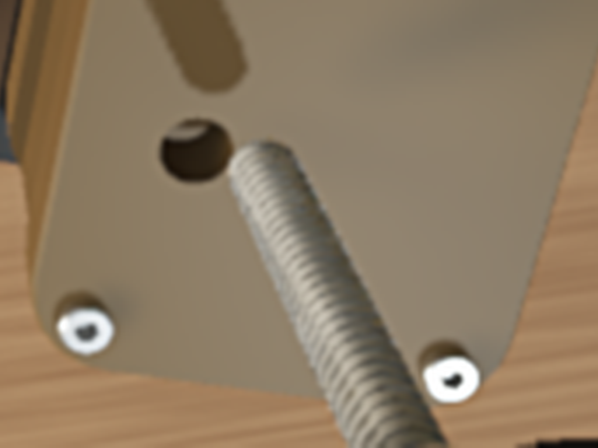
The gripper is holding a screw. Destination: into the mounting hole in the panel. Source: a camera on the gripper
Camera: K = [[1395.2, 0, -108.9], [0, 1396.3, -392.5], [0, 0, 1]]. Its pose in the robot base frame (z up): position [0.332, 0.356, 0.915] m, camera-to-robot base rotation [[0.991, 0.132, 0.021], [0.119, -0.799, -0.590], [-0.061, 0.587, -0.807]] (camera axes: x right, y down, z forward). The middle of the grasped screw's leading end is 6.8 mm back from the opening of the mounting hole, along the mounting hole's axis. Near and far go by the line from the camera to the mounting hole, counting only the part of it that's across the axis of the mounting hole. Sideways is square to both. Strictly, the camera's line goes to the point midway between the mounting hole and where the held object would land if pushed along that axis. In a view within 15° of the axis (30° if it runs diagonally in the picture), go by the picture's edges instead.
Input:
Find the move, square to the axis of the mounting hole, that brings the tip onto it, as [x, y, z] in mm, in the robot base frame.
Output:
[-3.5, -3.4, 1.4]

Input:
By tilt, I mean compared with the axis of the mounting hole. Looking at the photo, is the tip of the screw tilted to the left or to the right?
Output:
To the left.

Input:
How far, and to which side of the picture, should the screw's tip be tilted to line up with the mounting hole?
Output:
2° to the right

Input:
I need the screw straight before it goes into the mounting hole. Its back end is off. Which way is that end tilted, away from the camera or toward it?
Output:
Toward the camera.

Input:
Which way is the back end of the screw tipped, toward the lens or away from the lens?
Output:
Toward the lens

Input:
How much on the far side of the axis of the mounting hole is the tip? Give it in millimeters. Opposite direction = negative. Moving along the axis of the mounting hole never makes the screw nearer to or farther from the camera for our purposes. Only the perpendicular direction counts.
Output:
-1.5

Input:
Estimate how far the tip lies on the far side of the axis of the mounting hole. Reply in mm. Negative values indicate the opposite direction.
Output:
-1.5

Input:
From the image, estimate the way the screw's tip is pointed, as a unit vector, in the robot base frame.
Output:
[-0.03, -0.42, -0.91]

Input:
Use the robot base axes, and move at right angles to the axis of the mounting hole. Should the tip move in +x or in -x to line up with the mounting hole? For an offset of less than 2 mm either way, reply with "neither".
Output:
-x

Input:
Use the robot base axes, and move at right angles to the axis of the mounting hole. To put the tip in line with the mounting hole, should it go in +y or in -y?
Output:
-y

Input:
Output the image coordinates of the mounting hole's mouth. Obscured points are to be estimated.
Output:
(196, 151)

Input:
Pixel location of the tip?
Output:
(263, 168)

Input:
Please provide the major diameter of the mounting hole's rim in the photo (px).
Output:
76

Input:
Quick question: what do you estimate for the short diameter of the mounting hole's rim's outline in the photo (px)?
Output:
65

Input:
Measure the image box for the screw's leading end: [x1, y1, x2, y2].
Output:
[228, 137, 297, 199]

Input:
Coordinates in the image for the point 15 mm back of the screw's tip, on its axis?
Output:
(322, 290)

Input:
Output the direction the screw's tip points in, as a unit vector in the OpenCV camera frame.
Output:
[-0.03, -0.20, 0.98]

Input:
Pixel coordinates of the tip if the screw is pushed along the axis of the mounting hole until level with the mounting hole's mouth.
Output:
(243, 119)

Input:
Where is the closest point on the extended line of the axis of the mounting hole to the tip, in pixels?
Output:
(213, 201)
